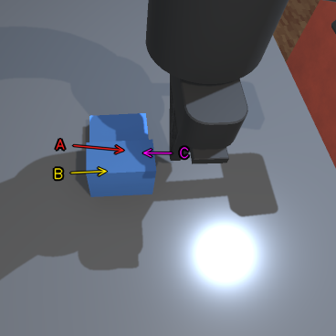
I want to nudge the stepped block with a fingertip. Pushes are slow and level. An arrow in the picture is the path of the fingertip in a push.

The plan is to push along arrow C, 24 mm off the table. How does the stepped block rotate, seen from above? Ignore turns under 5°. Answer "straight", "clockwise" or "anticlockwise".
straight
